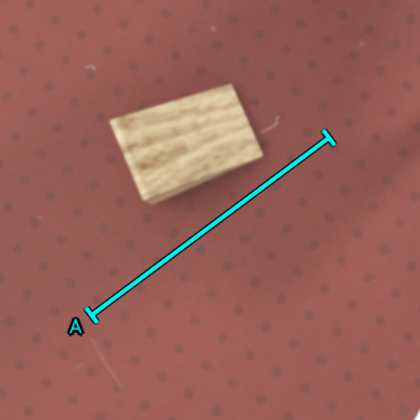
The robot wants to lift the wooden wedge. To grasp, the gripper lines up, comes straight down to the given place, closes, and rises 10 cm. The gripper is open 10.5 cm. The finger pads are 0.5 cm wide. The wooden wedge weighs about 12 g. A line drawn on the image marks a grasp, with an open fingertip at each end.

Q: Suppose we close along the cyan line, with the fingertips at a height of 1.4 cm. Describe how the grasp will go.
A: The fingers miss it, and close on air.
